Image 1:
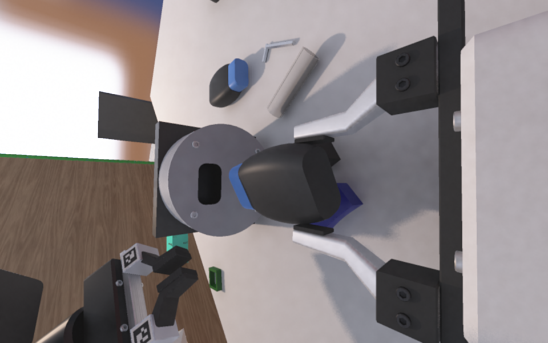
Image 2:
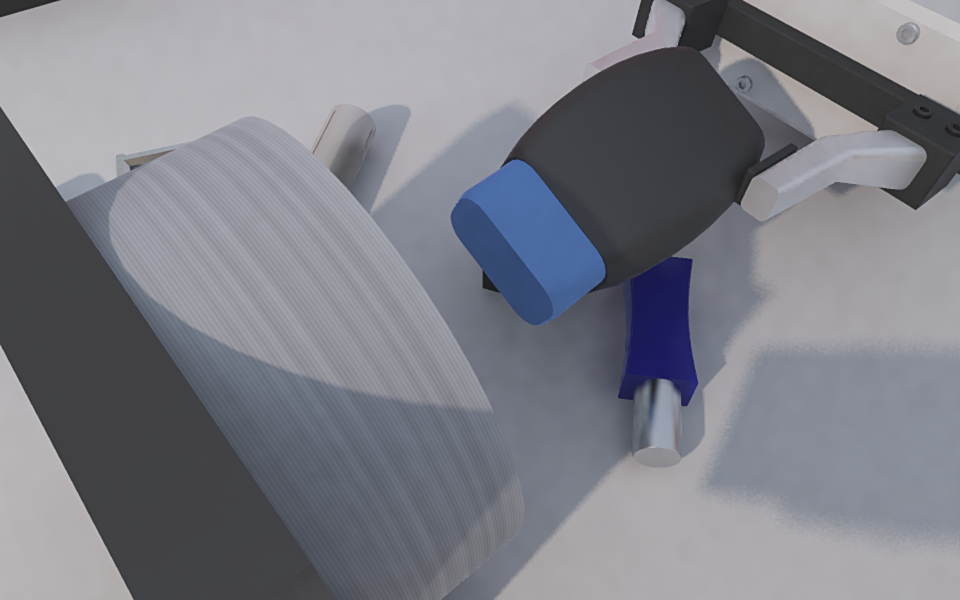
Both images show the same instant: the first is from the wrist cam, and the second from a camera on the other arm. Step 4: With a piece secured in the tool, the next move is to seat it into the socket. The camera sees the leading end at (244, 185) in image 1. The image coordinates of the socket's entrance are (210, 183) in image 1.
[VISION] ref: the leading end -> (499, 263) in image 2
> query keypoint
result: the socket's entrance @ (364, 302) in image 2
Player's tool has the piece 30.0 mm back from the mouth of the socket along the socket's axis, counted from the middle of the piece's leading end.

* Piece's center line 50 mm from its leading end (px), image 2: (660, 146)
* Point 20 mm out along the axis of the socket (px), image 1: (221, 184)

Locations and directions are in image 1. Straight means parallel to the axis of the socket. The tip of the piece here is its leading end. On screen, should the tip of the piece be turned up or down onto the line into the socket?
up

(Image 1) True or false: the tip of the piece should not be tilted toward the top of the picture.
False

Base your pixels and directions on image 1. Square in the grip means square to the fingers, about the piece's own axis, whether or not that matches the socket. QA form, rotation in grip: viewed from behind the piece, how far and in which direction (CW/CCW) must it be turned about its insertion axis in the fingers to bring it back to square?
26° CW
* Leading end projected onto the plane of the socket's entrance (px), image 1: (225, 184)
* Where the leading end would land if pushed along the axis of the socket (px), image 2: (375, 345)
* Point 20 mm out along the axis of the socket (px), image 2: (456, 245)

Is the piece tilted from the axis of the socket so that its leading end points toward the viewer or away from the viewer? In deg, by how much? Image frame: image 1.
0 degrees

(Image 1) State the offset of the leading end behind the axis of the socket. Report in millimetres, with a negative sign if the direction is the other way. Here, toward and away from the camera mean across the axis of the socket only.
12.5

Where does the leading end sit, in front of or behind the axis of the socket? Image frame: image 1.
Behind

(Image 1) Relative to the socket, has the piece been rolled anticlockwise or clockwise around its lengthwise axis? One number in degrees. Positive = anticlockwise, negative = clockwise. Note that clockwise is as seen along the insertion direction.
26

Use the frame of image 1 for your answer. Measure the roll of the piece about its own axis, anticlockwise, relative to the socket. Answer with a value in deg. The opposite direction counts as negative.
26
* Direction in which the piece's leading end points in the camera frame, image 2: [-0.74, 0.55, -0.39]
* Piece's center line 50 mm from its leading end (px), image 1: (295, 183)

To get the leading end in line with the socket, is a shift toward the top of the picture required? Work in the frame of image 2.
Yes

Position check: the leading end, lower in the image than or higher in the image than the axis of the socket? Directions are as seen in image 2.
Lower
